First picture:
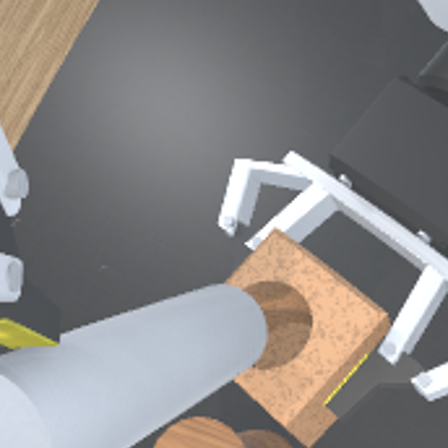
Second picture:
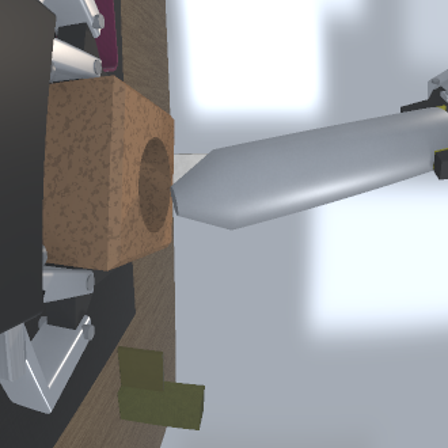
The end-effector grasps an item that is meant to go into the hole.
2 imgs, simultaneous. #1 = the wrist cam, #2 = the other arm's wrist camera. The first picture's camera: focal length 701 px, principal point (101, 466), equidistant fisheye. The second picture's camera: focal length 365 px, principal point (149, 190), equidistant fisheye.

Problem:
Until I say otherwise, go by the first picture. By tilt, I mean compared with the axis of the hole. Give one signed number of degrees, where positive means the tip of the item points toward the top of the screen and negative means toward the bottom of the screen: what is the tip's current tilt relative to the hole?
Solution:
27
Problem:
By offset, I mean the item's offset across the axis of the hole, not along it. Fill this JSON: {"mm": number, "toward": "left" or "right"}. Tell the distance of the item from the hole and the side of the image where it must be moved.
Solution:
{"mm": 7, "toward": "right"}
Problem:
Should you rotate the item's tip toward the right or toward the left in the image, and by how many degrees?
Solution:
Toward the left, 7°
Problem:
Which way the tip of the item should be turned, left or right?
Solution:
It should be turned to the left.
